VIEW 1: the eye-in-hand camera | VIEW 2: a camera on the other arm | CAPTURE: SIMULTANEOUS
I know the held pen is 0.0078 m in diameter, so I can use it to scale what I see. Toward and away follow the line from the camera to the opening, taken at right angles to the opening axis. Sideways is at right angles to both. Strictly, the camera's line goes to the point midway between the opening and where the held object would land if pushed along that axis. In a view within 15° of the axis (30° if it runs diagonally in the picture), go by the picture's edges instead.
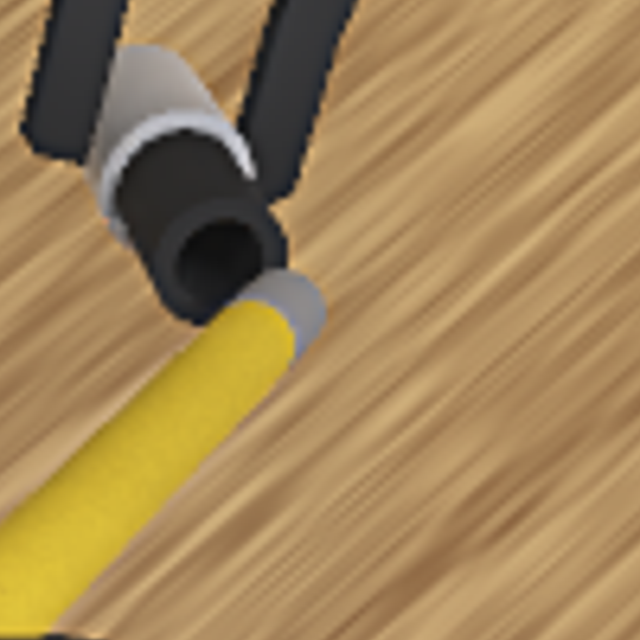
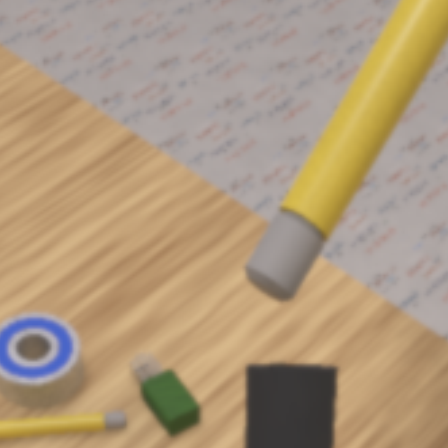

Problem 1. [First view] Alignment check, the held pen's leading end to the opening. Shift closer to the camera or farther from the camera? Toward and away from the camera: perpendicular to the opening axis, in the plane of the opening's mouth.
closer
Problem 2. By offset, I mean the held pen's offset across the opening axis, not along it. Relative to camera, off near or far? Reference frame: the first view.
Far
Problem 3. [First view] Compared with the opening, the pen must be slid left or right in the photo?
Left
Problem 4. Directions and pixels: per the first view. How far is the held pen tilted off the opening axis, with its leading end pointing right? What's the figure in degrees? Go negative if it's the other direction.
26
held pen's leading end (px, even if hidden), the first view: (287, 307)
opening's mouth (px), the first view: (220, 263)
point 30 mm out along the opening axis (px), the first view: (296, 395)
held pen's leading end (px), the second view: (264, 290)
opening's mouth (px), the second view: (292, 366)
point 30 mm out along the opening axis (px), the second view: (301, 120)
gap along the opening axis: 10 mm
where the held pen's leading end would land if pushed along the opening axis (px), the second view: (262, 365)
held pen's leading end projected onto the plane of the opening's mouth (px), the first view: (262, 268)
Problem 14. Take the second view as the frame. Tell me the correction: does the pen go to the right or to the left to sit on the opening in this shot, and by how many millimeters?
To the right, 4 millimeters
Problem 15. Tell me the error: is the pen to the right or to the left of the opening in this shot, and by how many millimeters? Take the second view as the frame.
To the left, 4 millimeters
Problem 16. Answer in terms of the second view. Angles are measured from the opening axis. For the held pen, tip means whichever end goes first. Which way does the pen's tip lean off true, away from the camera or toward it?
Toward
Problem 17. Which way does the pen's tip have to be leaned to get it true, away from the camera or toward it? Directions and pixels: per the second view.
Away
